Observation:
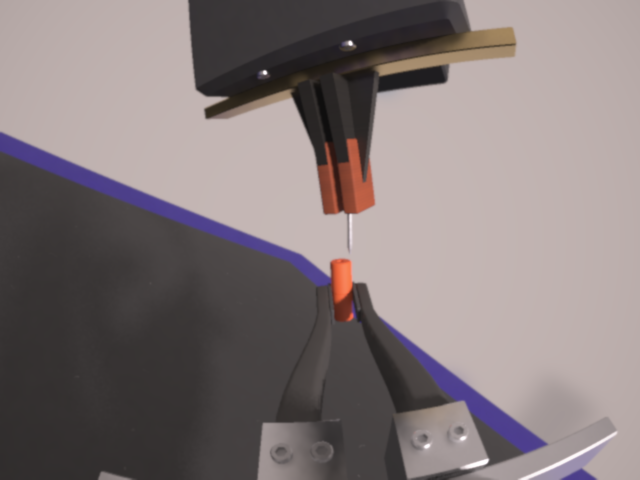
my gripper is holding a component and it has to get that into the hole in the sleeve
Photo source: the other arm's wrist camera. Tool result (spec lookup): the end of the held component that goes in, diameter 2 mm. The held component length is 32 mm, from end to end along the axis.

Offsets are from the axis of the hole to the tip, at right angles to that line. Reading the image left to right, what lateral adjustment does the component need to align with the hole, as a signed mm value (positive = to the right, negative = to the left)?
-3.7 mm
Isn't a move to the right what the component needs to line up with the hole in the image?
No
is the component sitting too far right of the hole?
yes
